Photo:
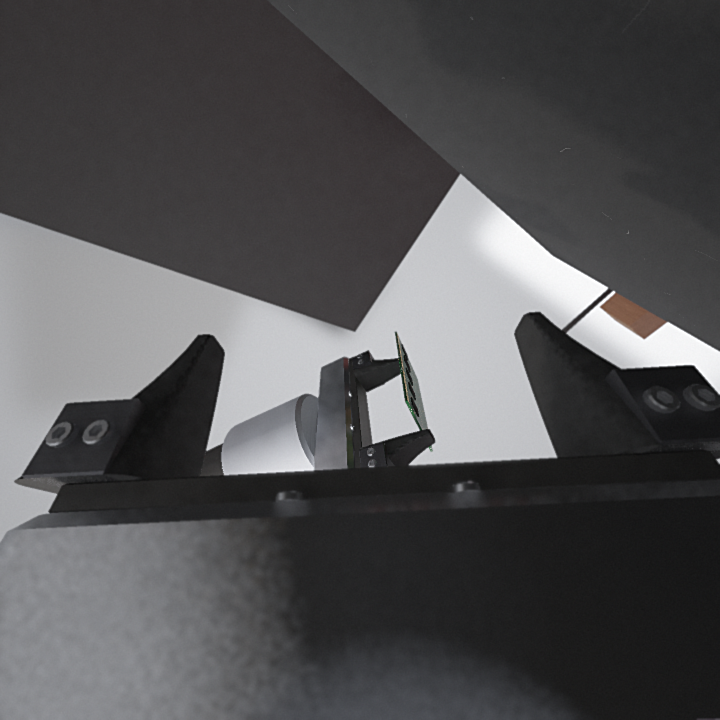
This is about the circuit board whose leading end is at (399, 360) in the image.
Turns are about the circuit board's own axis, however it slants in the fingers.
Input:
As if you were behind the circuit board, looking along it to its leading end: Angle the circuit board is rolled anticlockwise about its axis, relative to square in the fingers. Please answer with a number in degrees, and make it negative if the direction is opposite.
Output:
5.0
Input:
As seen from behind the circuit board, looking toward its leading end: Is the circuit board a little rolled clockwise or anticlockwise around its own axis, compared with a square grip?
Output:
Anticlockwise
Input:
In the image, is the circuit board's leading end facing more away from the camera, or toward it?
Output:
Toward
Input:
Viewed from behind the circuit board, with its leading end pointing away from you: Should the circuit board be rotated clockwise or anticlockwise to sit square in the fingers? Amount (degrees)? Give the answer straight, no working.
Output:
Clockwise, 5.0°
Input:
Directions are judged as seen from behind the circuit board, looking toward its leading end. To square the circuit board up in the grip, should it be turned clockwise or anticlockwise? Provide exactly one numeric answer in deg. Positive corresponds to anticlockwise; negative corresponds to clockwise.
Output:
-5.0
